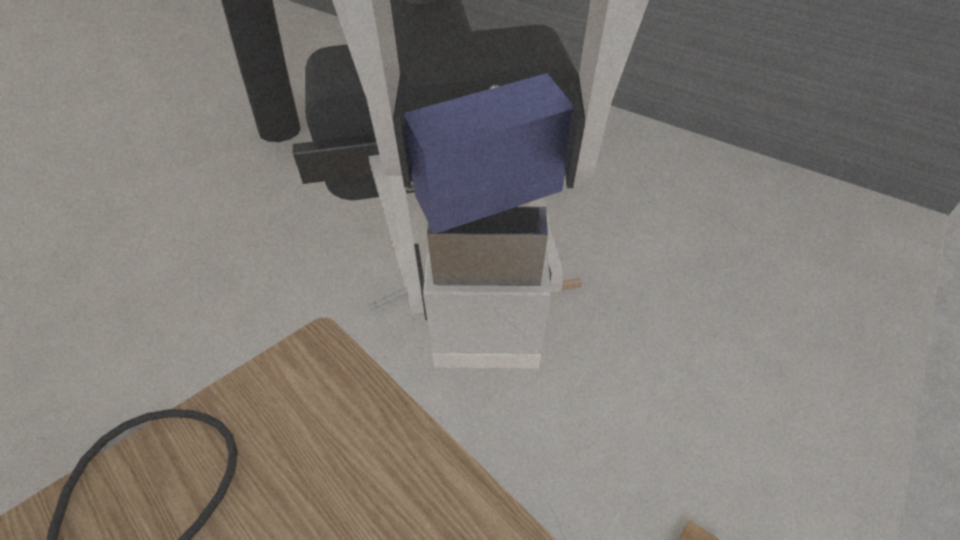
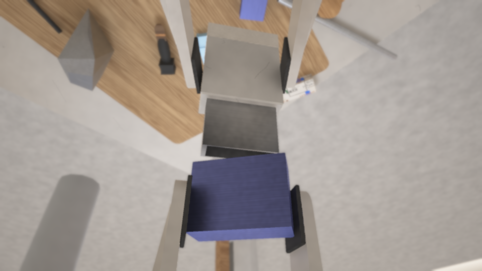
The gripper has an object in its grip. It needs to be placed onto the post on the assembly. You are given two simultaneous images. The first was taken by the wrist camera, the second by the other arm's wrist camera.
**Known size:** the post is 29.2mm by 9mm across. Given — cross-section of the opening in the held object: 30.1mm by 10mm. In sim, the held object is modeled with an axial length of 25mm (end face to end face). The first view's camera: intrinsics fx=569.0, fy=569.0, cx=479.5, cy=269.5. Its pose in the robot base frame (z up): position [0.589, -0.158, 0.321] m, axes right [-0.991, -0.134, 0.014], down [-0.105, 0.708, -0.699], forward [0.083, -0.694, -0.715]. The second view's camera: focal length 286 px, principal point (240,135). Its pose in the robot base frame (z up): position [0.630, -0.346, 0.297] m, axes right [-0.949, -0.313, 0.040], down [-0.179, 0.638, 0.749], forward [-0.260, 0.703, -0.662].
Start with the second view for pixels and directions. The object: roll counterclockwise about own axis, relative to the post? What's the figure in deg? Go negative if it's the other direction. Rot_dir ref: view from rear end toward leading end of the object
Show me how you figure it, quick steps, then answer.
Across its leading end, its midline runs from (198,169) to (286,160)
Matched to the post, that would run from (196,160) to (284,169)
So it's rolled about 24° counterclockwise
So: 24
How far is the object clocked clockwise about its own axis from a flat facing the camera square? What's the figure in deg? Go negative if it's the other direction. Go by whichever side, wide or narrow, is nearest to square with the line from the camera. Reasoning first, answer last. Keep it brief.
Across its leading end, its midline runs from (198,169) to (286,160)
Square to the camera, that would run from (196,164) to (286,165)
So it's rolled about 13° counterclockwise
So: -13
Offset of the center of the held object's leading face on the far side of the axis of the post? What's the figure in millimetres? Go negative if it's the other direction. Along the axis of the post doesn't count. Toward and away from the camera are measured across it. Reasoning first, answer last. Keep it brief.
The second view: leading end at (241,165), post at (239,154)
The first view: leading end at (488,194), post at (487,220)
Let g be the gap along the axis, d the offset away from the second view's camera, and s the offset to the right in the second view
s ≈ 0.8 mm
In the second view it looks 3.8 mm out along the axis: 0.87 g + 0.49 d = 3.8
In the first view it looks 6.1 mm out along the axis: 0.65 g - 0.75 d + 0.14 s = 6.1
Solving: g = 6.0 mm, d = -2.8 mm
So: -2.8
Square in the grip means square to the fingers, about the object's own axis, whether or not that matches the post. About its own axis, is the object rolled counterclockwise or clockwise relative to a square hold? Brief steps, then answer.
Across its leading end, its midline runs from (198,169) to (286,160)
Square in the fingers, that would run from (196,160) to (284,169)
So it's rolled about 24° counterclockwise
So: Counterclockwise
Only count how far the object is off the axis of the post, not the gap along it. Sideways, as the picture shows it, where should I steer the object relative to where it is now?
Further left
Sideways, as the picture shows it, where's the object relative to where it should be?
Too far right
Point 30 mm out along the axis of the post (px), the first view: (488,123)
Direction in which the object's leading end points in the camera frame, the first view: [0.01, 0.58, 0.81]
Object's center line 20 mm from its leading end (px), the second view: (241,219)
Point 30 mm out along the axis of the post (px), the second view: (238,234)
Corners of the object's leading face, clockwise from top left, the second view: (192,161), (285,151), (288,168), (204,176)
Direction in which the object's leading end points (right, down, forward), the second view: [0.01, -0.84, 0.55]
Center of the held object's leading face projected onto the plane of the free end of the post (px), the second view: (241,150)
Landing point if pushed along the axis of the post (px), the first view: (488,211)
